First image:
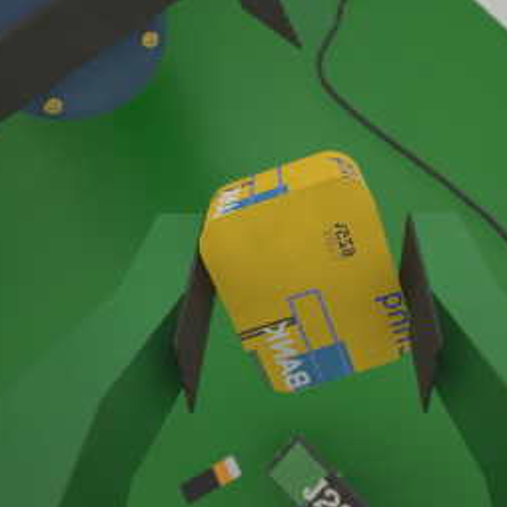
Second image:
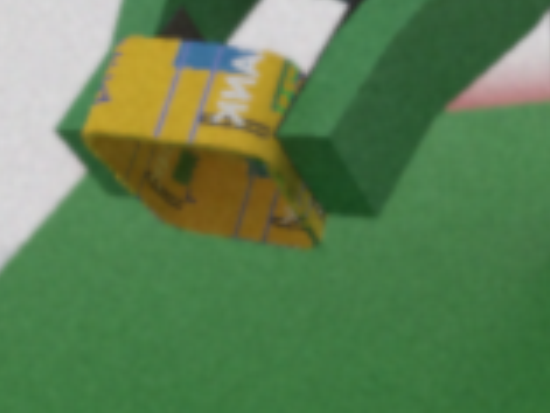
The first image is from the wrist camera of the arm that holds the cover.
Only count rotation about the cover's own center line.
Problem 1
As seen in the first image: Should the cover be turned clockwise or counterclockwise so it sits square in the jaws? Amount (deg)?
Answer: Clockwise, 18°
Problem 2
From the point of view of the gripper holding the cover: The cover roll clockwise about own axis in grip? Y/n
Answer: No
